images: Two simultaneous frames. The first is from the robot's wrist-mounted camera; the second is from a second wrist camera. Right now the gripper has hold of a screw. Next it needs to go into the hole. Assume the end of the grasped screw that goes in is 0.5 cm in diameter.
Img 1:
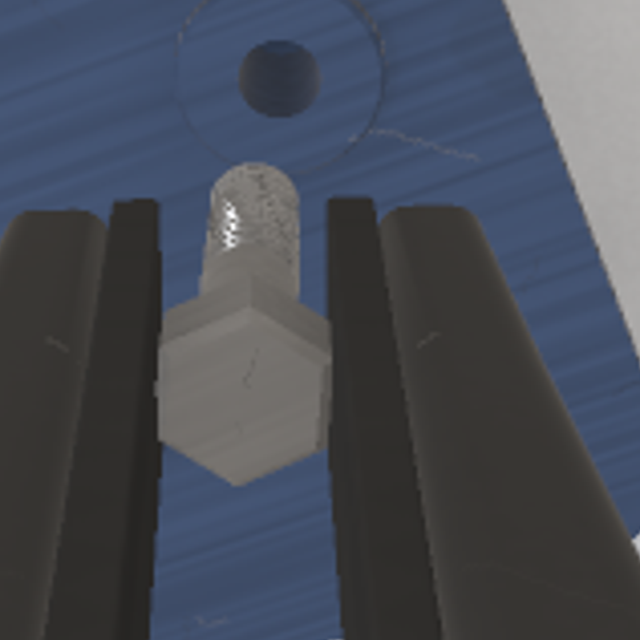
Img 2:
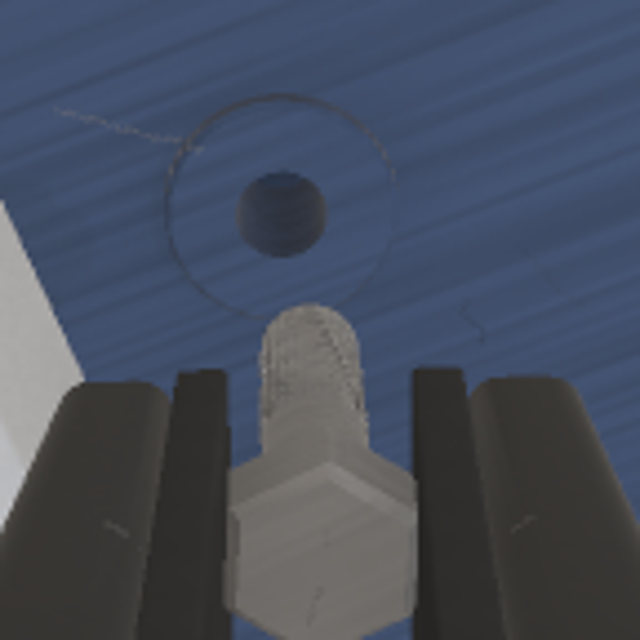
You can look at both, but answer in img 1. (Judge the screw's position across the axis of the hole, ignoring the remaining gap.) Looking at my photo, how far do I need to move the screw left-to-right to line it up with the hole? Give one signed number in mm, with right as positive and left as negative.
+1.1 mm
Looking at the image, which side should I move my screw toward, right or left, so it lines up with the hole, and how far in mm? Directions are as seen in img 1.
Right, 1.1 mm
